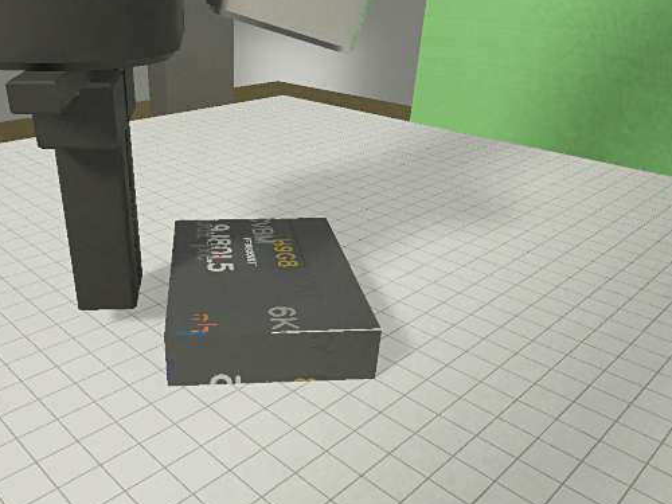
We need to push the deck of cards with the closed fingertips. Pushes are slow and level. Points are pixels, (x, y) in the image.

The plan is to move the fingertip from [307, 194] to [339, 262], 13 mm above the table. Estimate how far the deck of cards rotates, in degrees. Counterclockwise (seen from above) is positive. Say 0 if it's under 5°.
-29
